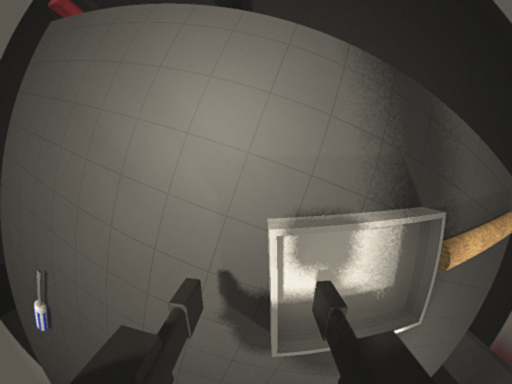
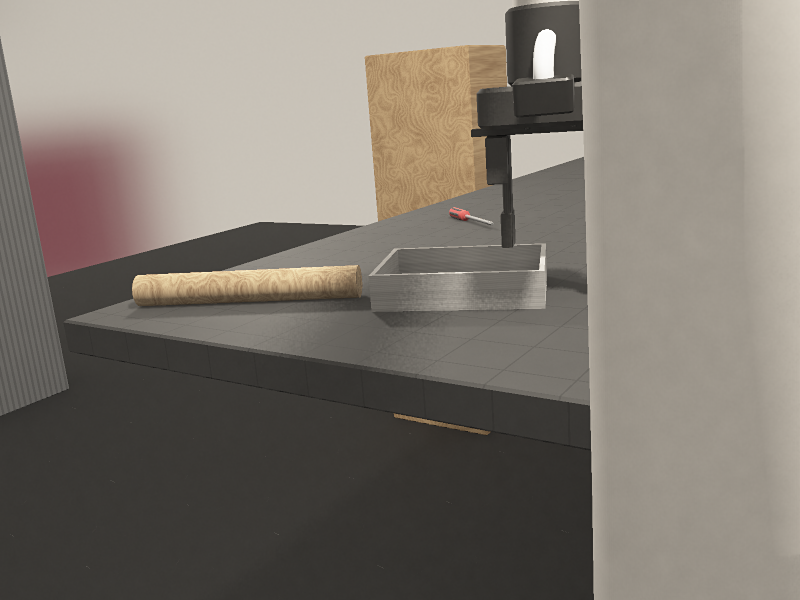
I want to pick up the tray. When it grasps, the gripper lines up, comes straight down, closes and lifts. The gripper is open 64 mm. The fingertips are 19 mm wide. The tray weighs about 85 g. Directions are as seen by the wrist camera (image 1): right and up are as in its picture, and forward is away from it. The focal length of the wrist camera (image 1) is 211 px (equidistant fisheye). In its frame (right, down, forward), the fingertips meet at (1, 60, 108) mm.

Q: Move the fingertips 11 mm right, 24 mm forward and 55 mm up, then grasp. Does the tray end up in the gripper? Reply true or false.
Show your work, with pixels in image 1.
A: Open fingertips: (224, 198) and (324, 199)
Their height above the table: 15 mm
Way in: clear.
Between the pads: nothing. They close 5 mm to the side of it.
Answer: false

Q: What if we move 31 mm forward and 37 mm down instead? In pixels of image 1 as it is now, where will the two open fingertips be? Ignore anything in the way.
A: (215, 317) and (299, 318)

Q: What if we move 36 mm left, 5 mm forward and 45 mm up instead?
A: (145, 216) and (251, 220)

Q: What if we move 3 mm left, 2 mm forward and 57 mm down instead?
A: (206, 360) and (299, 362)
